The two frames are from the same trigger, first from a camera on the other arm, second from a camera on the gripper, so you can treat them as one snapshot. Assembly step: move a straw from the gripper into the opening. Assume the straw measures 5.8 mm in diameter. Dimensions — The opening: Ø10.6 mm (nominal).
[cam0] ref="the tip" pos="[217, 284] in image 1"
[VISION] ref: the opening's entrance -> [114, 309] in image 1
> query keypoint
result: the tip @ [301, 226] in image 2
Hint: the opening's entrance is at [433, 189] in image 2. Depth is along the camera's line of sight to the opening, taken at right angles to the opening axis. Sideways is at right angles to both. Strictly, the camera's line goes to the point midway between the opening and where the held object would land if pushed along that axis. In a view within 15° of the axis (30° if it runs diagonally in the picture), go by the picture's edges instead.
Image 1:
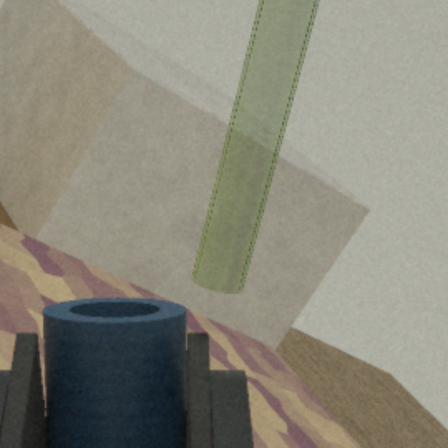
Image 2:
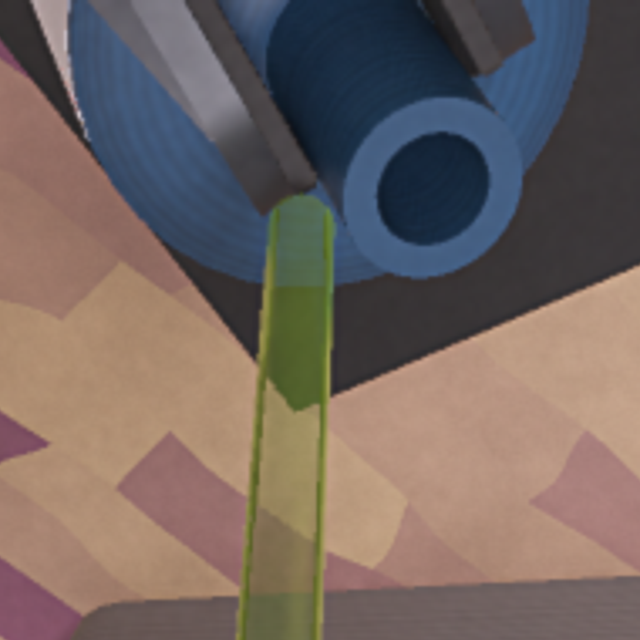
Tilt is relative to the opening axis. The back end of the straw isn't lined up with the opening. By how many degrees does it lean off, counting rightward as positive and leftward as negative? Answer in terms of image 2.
-13°

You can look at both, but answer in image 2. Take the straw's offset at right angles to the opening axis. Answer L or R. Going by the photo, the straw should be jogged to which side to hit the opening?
R

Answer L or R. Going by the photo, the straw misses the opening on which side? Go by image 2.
L

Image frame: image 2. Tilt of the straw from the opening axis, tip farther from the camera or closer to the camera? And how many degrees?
farther, 8 deg

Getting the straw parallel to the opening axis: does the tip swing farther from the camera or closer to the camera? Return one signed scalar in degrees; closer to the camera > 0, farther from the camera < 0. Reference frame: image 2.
+8

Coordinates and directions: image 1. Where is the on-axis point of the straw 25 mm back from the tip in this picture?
[277, 48]

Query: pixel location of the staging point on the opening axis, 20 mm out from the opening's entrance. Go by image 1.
[112, 129]

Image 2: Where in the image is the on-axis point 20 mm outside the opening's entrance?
[499, 292]

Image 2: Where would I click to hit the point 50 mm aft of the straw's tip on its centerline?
[284, 538]

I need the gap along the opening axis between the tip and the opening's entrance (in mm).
4 mm

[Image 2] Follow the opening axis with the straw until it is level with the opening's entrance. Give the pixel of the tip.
[291, 207]

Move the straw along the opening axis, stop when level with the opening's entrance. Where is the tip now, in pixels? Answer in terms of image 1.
[216, 318]
